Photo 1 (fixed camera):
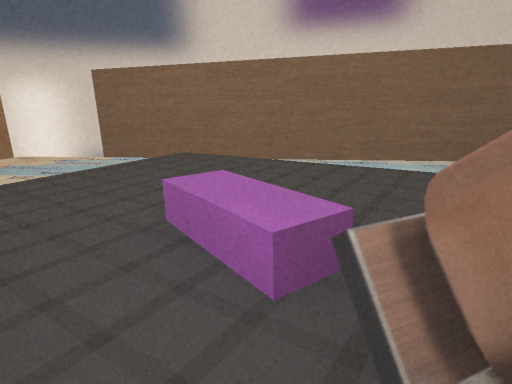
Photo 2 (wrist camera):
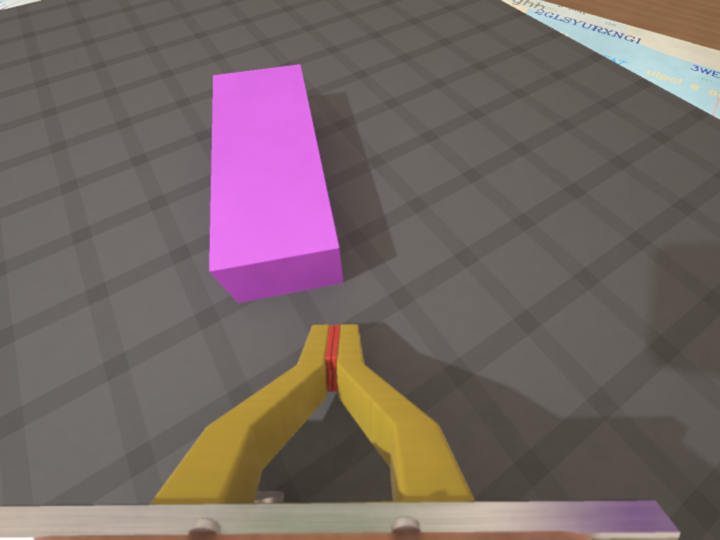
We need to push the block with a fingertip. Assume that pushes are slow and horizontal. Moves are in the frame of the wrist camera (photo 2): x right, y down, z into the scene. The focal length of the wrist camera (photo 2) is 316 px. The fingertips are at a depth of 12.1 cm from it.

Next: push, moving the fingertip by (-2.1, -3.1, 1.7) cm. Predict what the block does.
It slides along with almost no turn.

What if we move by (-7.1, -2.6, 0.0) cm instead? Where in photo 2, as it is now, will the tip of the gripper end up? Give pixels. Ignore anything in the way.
(151, 271)
